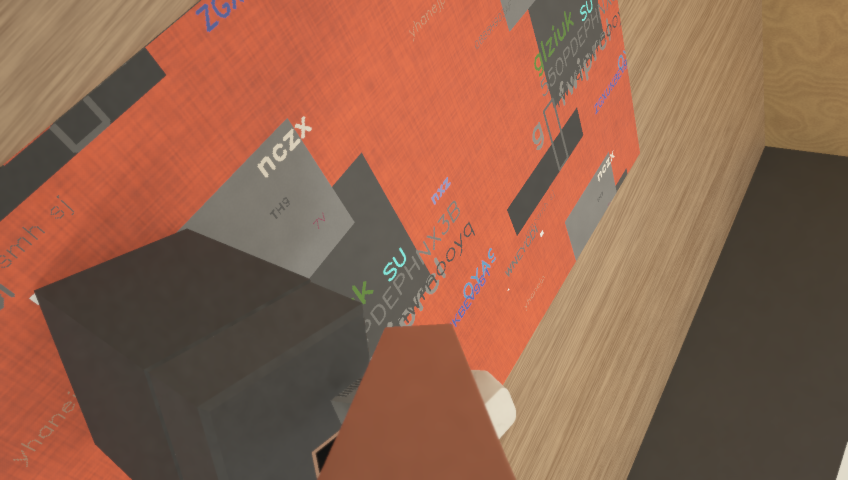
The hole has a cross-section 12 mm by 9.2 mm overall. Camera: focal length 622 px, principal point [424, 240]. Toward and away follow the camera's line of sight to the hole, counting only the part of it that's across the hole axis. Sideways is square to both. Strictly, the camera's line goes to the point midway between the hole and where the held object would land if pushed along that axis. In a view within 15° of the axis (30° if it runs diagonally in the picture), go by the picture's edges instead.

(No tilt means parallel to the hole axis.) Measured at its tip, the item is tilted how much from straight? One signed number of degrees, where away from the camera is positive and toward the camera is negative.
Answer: +18°

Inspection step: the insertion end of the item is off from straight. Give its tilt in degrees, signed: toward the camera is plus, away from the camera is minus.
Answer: -18°

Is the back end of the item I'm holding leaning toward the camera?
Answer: Yes.

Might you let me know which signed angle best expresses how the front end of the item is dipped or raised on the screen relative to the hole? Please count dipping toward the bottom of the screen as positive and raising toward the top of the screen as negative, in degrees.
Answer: +12°

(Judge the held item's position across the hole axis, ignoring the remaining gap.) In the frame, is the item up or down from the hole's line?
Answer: It's up from the line in the frame.

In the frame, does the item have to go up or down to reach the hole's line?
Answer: It has to go down in the frame.

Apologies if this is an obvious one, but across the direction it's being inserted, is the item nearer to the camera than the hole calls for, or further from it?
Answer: nearer

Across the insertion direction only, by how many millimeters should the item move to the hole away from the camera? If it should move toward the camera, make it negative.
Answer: +11.6 mm
